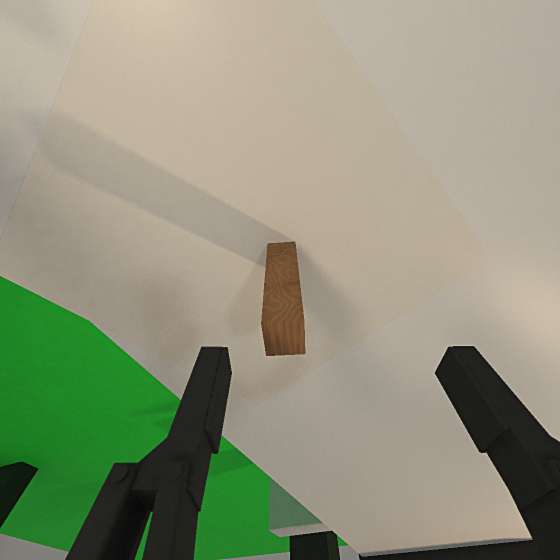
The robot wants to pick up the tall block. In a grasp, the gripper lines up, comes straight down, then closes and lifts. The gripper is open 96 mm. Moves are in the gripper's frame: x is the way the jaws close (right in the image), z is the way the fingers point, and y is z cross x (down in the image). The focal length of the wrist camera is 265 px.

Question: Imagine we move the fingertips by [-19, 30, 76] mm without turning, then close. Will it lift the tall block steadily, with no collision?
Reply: Yes

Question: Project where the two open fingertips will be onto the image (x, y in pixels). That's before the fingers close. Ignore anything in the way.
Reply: [224, 303] and [351, 303]

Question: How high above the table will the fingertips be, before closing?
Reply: 59 mm
